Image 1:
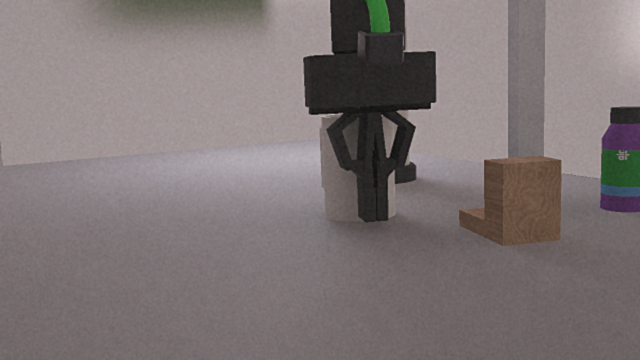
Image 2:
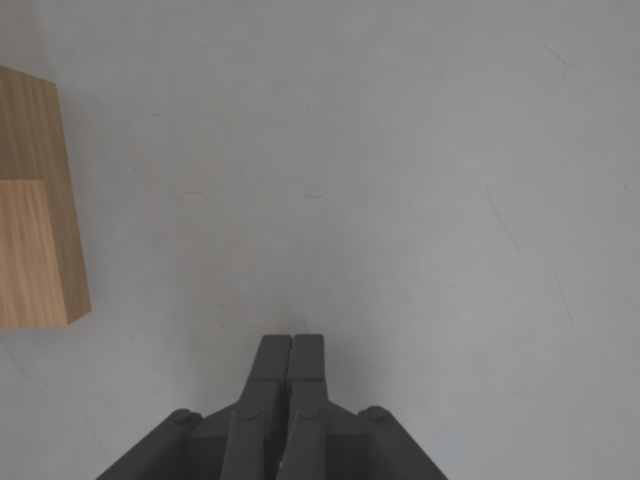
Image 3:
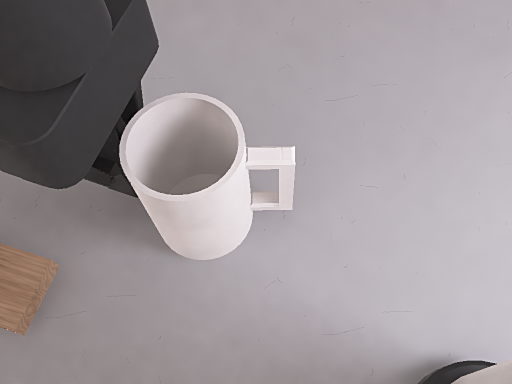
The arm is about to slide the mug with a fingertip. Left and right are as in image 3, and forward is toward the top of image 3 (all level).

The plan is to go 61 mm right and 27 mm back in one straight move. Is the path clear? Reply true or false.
false
